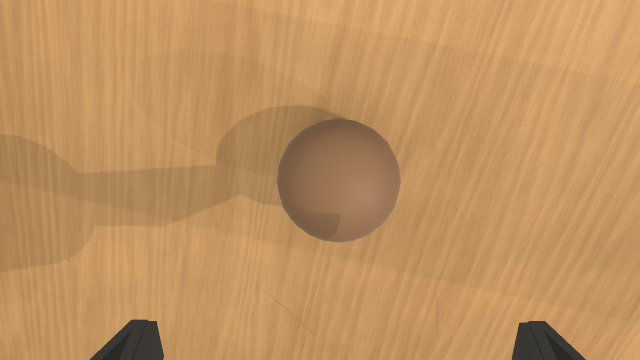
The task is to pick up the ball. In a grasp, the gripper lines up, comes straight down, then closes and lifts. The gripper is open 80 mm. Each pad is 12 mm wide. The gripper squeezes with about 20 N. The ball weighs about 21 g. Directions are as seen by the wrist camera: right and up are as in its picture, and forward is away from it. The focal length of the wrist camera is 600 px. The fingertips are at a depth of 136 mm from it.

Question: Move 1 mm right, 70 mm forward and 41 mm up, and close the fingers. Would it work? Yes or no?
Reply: Yes

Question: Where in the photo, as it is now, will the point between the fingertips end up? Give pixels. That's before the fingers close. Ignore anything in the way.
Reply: (332, 164)

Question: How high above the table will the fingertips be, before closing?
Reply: 11 mm

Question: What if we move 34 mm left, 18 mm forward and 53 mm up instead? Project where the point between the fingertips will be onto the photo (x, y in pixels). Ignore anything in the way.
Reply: (203, 111)

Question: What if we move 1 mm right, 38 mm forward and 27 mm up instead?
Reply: (336, 209)

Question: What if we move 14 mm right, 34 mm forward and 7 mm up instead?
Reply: (381, 281)
